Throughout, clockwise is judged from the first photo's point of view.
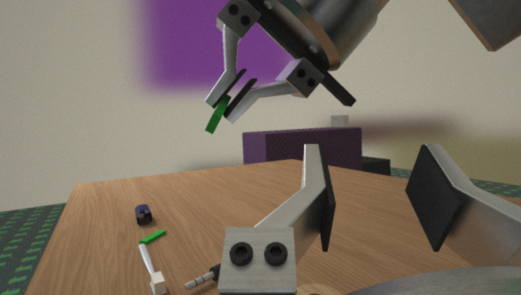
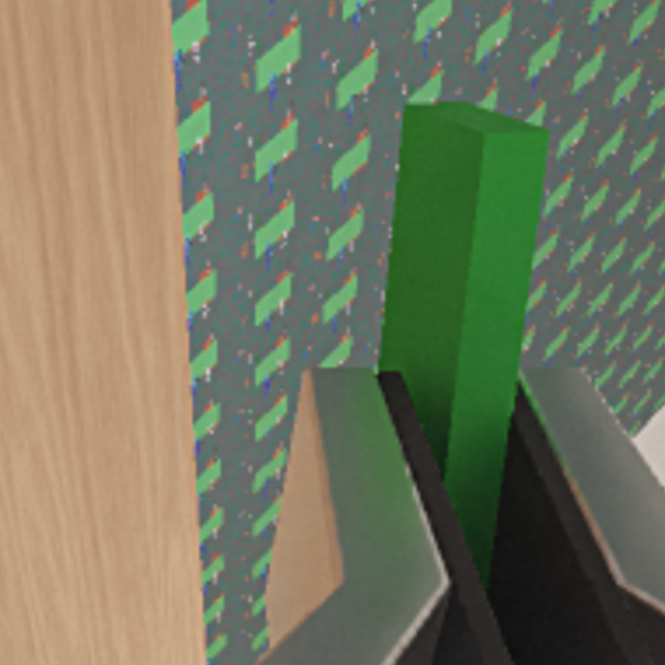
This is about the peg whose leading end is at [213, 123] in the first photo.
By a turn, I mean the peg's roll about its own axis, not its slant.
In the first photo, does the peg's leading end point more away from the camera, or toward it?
Toward
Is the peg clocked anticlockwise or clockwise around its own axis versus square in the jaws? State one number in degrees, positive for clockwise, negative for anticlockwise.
-13
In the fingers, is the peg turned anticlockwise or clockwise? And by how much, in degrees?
Anticlockwise, 13 degrees
